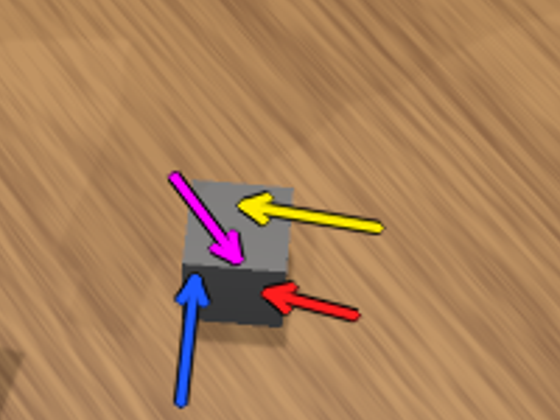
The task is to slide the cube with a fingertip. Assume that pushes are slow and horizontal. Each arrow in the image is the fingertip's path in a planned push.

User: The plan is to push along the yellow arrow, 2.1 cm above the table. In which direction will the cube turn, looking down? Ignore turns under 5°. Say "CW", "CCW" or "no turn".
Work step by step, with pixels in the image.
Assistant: The push goes from [378, 227] to [243, 205].
In the image, it goes mostly left.
The center of mass is at [237, 254]. Projected to the push's height, it's at [237, 247].
The push's line passes above the center of mass.
Pushing left, above the center of mass, turns it counterclockwise.
Answer: CCW
